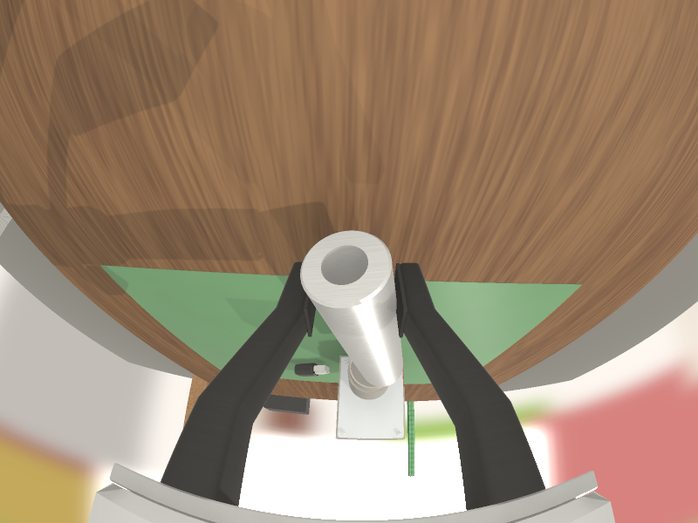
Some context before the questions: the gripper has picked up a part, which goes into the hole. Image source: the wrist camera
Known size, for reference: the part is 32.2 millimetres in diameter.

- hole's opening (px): (371, 367)
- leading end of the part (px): (381, 366)
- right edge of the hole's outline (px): (391, 371)
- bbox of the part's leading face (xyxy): [361, 346, 403, 386]
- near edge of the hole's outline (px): (366, 386)
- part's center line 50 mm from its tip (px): (374, 345)
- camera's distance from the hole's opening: 24.7 cm
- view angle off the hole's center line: 16 deg
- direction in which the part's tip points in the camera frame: [0.18, 0.57, 0.80]
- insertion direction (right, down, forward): [0.01, 0.59, 0.81]
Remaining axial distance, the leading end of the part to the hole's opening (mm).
Can't tell exactly from this far: roughly 14 to 39 mm. A closer look would settle it.
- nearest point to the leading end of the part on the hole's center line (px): (373, 358)
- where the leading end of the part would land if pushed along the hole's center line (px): (379, 374)
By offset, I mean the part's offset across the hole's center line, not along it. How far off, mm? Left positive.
-8.0 mm
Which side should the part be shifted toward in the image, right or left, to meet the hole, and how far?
Left, 8.0 mm
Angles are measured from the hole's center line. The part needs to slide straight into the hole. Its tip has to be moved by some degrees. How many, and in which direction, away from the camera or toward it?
3 degrees, toward the camera.
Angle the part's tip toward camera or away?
toward
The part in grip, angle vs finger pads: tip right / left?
right
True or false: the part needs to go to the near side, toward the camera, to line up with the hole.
False
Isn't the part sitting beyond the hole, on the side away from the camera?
No
